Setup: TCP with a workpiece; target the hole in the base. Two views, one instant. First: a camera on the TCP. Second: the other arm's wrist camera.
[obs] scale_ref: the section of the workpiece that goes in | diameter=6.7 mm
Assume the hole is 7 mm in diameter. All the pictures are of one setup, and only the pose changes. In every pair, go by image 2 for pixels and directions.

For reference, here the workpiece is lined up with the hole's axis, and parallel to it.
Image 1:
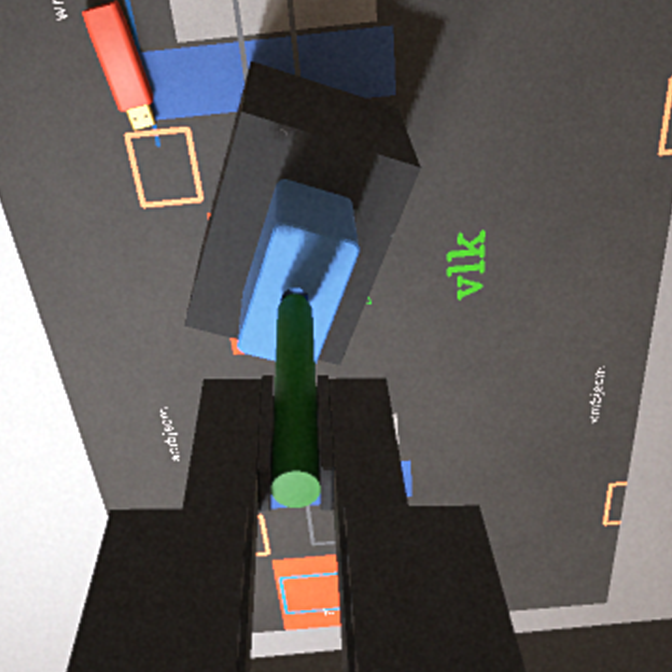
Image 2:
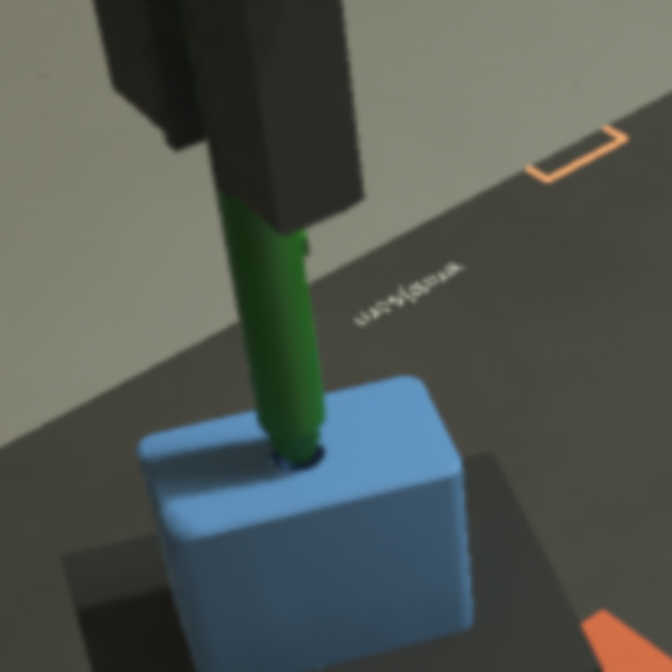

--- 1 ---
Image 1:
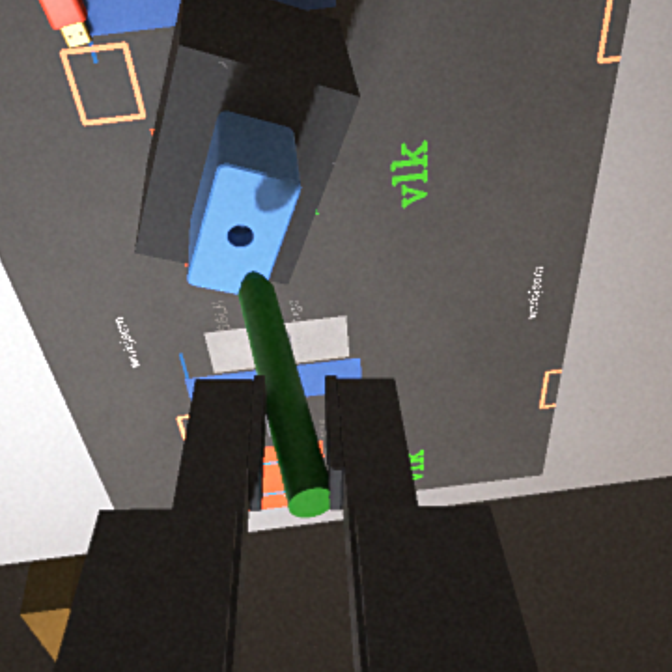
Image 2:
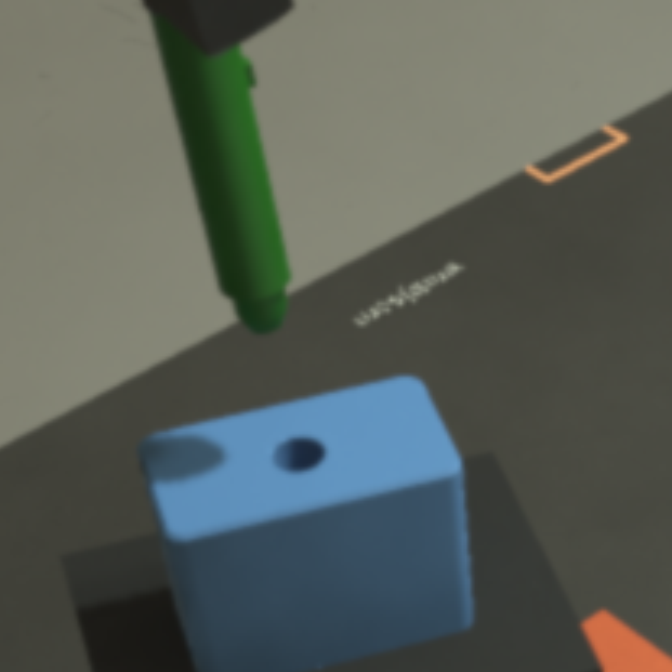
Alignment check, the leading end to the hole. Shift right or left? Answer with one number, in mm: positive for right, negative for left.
1
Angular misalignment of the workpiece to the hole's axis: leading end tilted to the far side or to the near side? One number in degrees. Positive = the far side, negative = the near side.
-7
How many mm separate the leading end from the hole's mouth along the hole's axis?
18 mm

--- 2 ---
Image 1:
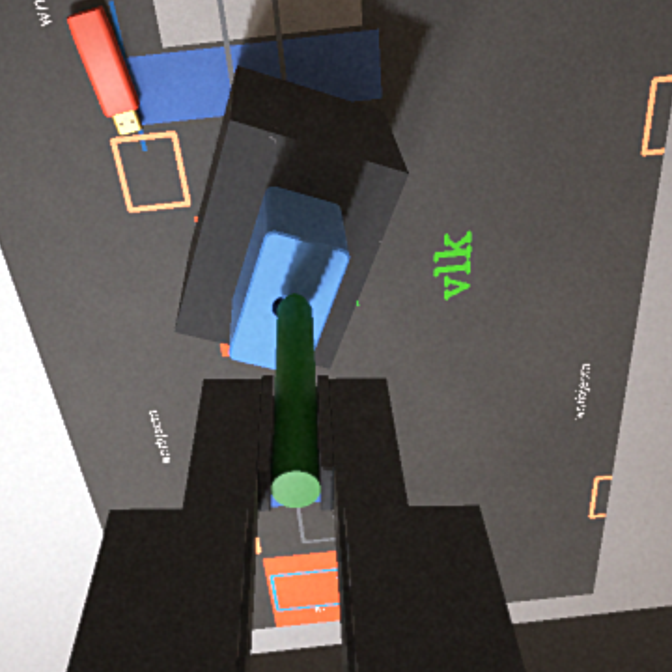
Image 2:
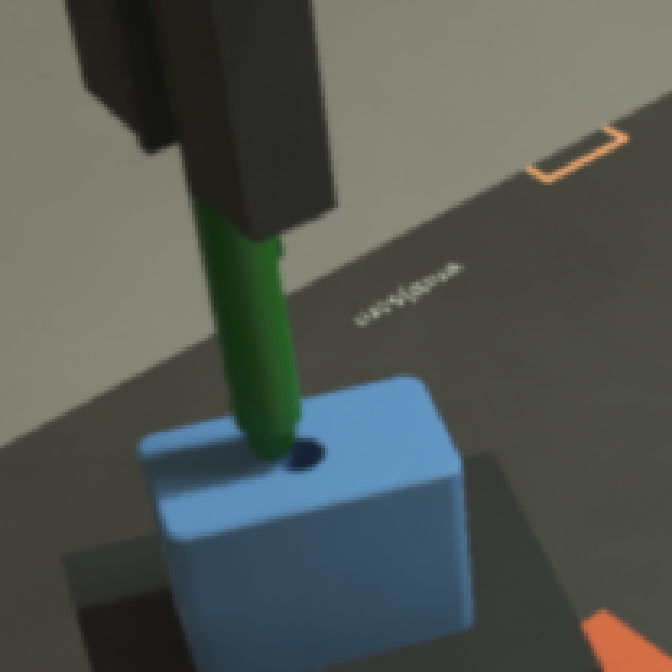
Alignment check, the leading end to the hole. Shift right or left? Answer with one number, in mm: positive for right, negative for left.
3
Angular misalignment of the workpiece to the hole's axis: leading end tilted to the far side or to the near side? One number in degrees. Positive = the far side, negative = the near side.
2
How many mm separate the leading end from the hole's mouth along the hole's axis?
0 mm

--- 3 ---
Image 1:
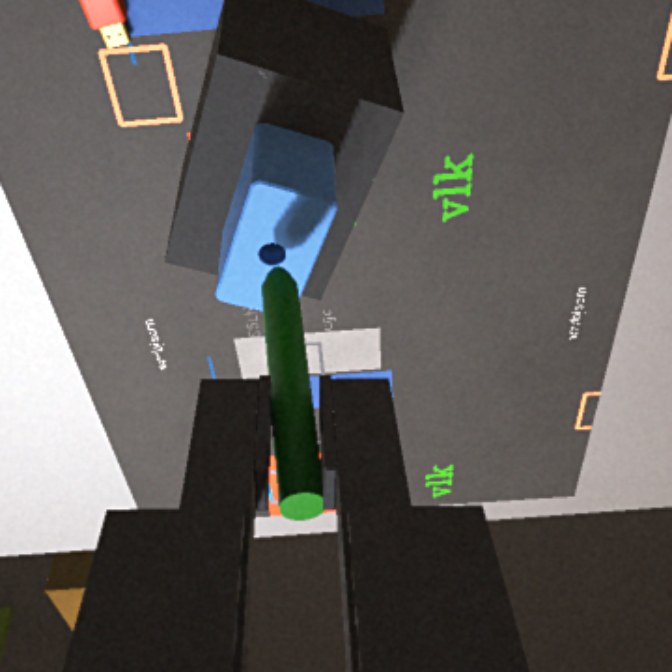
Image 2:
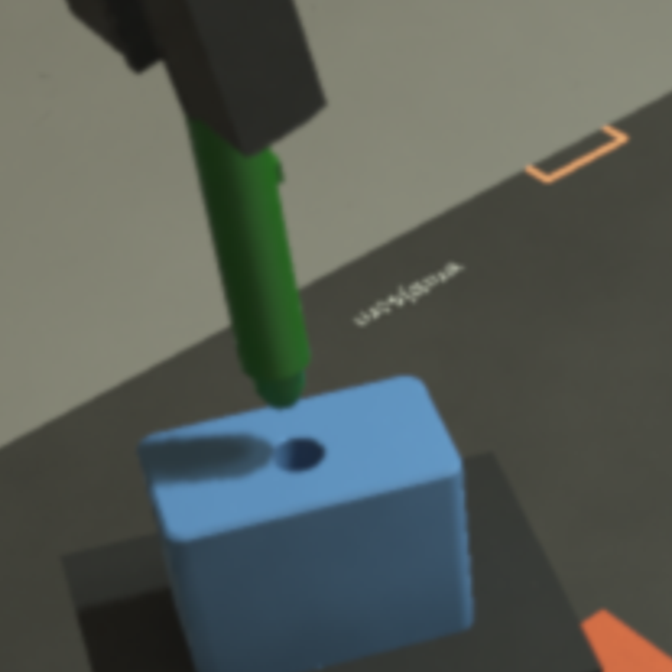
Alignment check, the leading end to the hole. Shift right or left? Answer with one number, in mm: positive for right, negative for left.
1
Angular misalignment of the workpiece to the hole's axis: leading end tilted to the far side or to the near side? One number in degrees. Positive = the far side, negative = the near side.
-4
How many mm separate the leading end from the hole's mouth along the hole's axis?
8 mm

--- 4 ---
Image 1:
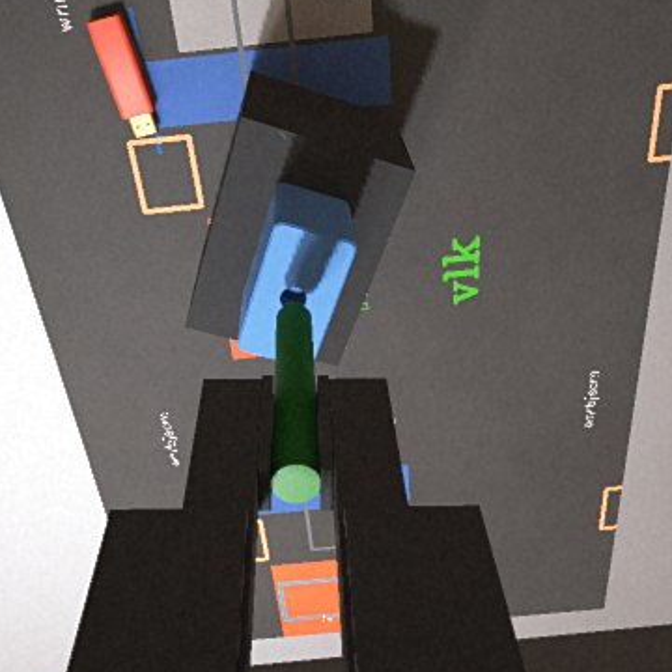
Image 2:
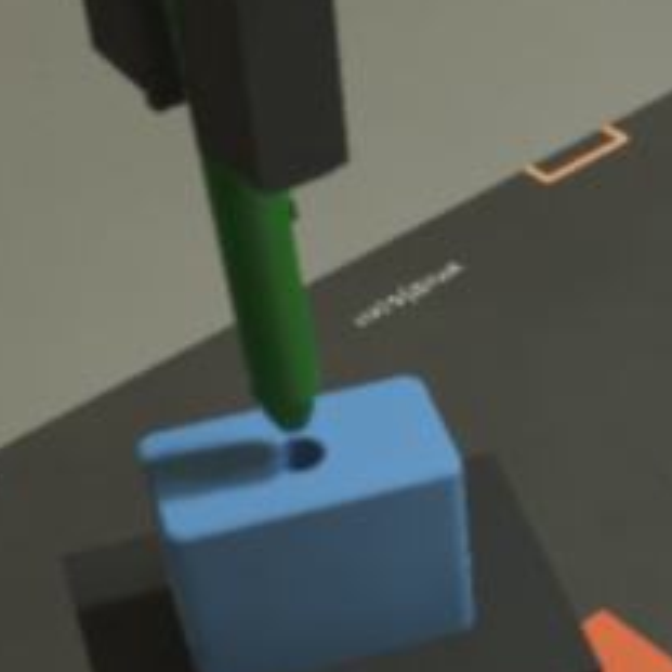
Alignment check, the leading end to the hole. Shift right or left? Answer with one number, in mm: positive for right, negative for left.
0
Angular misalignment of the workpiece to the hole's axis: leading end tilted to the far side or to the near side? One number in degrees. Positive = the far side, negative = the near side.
1
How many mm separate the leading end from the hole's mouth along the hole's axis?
5 mm
